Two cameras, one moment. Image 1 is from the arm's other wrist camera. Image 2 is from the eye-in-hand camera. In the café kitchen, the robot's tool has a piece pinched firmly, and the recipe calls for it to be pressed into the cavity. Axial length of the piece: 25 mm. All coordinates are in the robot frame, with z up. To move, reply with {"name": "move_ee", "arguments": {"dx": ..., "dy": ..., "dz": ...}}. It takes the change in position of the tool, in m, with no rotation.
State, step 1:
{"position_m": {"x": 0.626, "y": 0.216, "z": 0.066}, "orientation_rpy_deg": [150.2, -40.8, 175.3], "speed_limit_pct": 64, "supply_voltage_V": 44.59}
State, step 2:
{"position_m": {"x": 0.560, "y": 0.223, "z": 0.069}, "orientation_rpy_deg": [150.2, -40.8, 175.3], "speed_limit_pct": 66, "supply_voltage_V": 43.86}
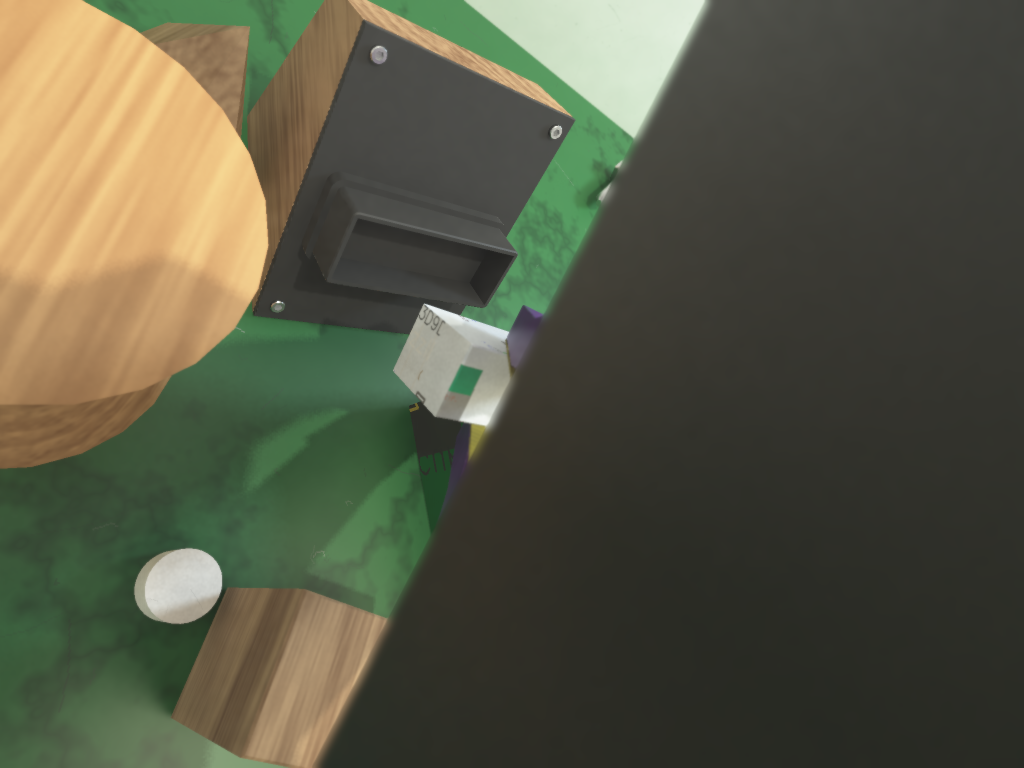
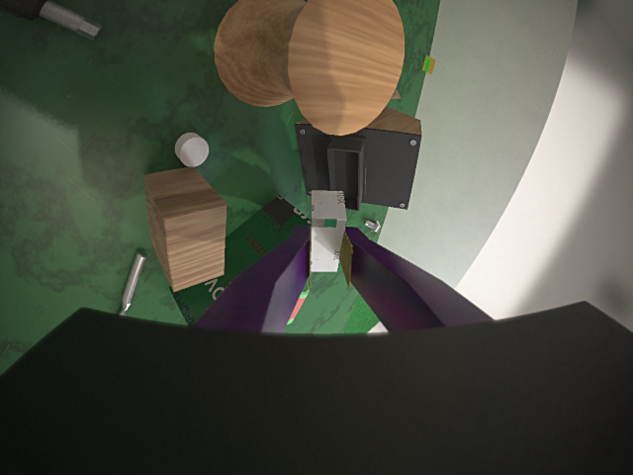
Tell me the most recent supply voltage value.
43.86 V
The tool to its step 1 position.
{"name": "move_ee", "arguments": {"dx": 0.066, "dy": -0.007, "dz": -0.003}}
